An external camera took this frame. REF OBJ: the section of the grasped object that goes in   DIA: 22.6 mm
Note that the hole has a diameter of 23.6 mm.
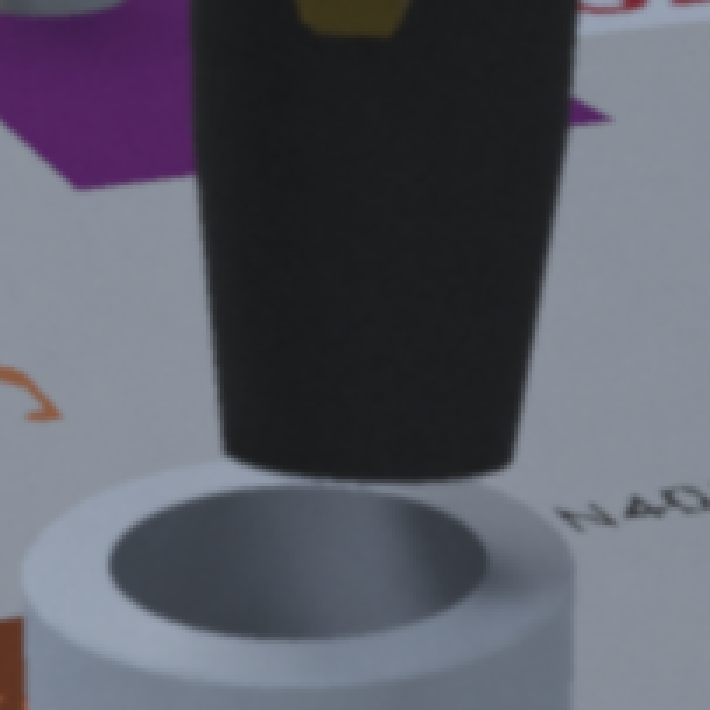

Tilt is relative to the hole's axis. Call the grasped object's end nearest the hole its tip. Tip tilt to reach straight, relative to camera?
10° away from the camera.

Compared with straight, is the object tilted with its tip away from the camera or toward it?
It's tilted with its tip toward the camera.

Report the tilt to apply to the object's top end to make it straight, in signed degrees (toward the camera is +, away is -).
+10°

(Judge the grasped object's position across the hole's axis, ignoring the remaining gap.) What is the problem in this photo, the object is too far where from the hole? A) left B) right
B

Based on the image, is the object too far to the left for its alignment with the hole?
No

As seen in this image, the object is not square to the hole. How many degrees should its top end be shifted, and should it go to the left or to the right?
2 degrees, to the left

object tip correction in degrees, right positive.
2
